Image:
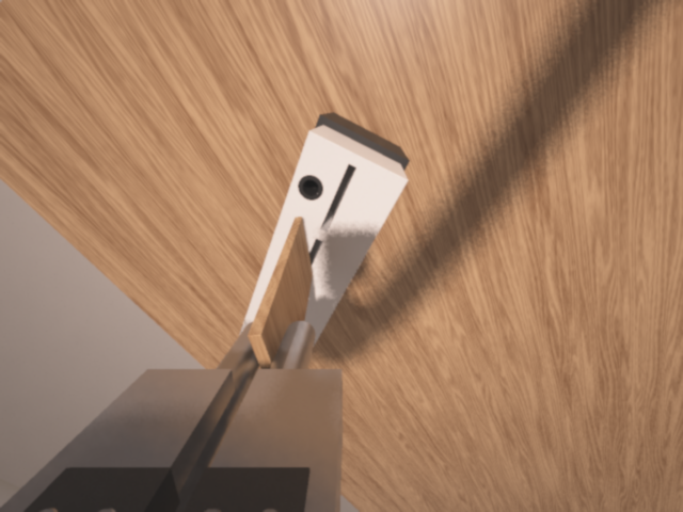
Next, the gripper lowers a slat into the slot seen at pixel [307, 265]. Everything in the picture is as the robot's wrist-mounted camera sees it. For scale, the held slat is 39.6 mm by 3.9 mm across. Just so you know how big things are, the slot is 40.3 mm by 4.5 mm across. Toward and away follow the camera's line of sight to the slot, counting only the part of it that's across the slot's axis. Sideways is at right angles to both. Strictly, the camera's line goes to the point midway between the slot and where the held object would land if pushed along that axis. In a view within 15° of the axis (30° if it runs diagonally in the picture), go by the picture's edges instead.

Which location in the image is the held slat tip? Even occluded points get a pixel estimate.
(304,247)
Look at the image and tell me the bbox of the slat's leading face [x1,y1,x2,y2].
[295, 216, 312, 274]
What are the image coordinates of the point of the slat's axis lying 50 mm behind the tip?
(289,306)
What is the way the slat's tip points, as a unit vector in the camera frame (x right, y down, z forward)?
[-0.02, -0.53, 0.85]
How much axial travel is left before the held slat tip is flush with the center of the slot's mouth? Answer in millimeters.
4 mm
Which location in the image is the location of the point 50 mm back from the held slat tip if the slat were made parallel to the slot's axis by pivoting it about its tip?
(278,302)
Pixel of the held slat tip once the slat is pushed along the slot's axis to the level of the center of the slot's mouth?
(305,244)
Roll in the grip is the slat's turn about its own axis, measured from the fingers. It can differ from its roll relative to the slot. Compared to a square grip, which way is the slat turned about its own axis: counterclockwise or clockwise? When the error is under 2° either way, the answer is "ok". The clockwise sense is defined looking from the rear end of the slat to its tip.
Counterclockwise
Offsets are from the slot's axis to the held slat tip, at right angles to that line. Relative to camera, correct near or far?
Far
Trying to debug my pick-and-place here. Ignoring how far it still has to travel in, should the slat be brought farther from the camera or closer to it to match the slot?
Farther
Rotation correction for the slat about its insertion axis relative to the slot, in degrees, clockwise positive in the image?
+29
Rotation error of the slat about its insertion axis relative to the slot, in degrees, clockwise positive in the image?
-29
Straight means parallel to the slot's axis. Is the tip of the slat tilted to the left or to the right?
The tip is tilted to the left.
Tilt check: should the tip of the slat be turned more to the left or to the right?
right
